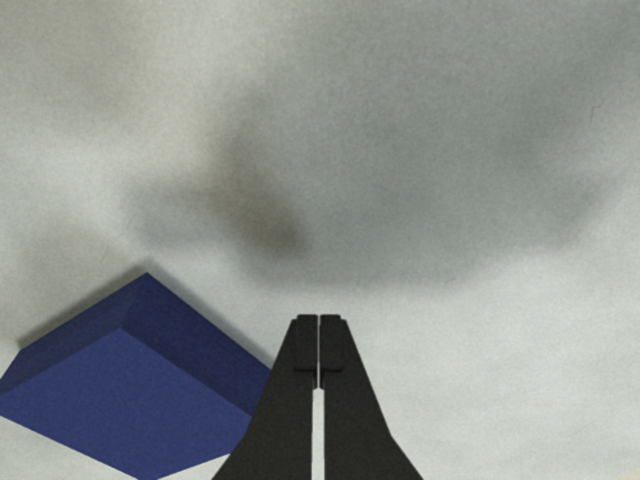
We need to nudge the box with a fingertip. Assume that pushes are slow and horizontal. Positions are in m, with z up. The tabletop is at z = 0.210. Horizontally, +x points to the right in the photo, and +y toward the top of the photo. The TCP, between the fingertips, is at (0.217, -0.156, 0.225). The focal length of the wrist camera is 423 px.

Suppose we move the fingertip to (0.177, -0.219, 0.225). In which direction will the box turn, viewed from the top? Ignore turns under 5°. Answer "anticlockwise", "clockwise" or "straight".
clockwise
